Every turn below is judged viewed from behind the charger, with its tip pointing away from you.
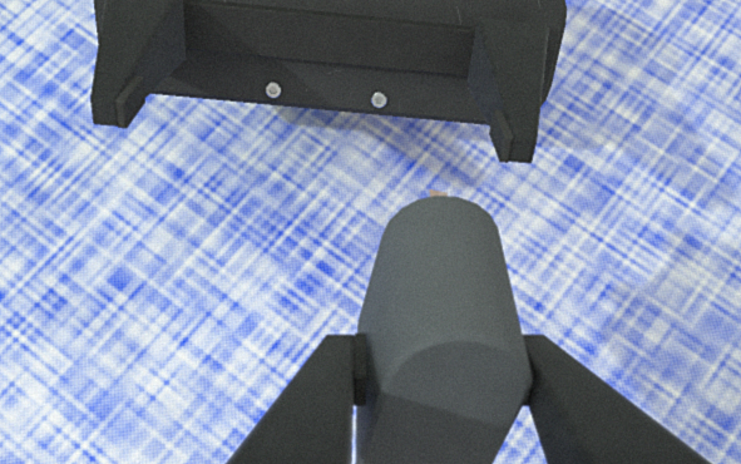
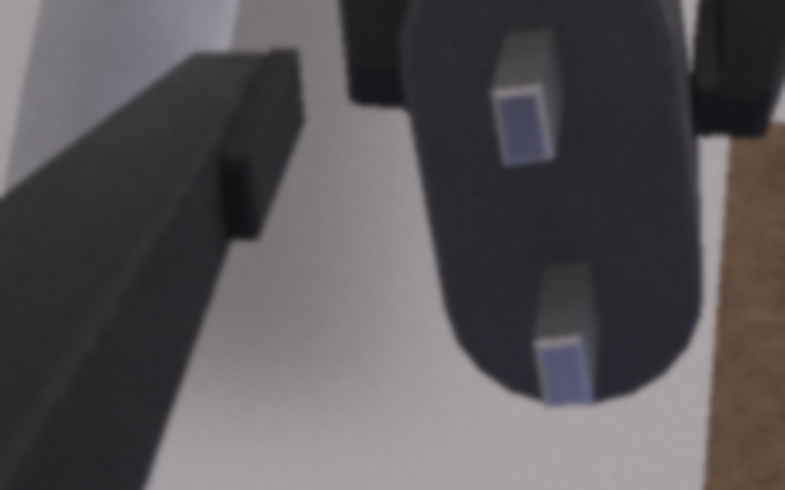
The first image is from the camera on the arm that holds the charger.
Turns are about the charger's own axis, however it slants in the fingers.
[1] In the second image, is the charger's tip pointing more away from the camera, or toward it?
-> Toward

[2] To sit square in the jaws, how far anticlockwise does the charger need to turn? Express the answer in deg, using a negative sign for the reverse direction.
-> 13

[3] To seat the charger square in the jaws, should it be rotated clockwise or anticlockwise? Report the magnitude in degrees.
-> Anticlockwise, 13°
